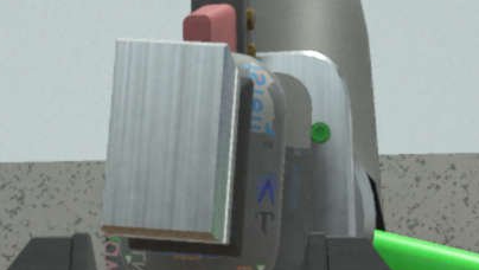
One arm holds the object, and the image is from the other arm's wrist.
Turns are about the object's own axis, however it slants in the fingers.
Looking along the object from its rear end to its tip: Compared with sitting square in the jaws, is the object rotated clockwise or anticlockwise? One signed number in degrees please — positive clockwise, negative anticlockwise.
-5
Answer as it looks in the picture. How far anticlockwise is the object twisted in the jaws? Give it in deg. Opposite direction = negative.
-5
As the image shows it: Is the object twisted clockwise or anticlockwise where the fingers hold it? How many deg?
5° clockwise
